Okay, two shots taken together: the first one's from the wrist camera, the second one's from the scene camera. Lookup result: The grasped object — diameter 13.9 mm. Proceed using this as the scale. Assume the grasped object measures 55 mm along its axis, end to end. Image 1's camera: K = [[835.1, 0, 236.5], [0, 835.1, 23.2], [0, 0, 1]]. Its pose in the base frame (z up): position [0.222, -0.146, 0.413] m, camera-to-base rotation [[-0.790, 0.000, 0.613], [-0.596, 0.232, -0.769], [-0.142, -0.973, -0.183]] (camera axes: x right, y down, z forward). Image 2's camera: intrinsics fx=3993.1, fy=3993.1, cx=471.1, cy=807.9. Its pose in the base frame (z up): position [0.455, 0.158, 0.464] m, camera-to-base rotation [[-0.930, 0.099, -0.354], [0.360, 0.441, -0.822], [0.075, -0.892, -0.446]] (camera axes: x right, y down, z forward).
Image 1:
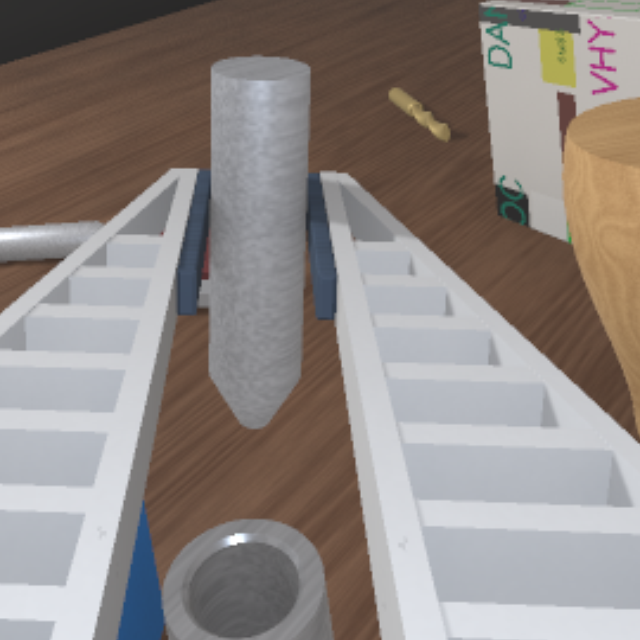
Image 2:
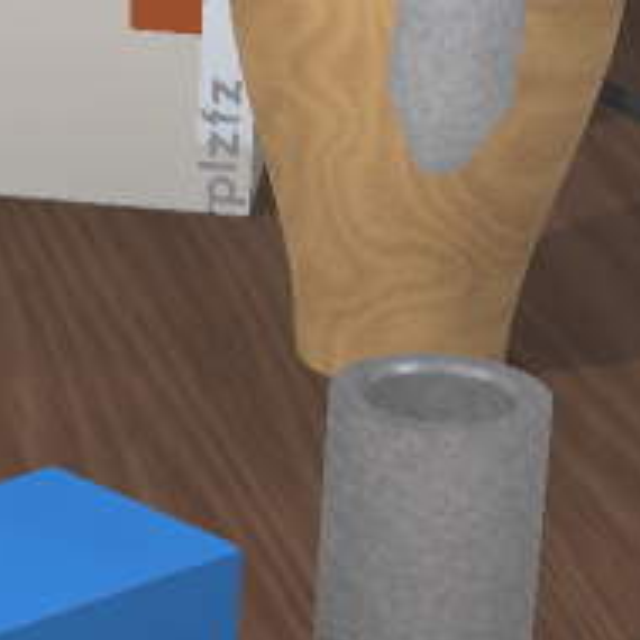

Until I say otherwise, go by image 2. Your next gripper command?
Tilt the grasped object's back end 5° to the left and 7° nearer to the camera, pivoting on its leading end. Move the grasped object 2.4 mm to the right and 7.2 mm nearer to the camera. Then guide it straight in.

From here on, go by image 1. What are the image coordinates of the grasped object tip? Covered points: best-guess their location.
(254, 418)

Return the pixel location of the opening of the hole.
(242, 582)

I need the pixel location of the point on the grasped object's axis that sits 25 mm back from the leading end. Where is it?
(257, 266)

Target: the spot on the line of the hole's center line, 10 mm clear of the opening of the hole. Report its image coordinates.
(233, 524)

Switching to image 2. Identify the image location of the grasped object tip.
(435, 170)

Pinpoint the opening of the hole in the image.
(441, 392)

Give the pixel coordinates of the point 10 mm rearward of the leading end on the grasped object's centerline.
(450, 79)

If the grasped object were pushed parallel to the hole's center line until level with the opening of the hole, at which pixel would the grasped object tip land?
(421, 367)

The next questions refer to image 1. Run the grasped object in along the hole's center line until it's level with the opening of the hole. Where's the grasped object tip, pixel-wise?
(274, 547)
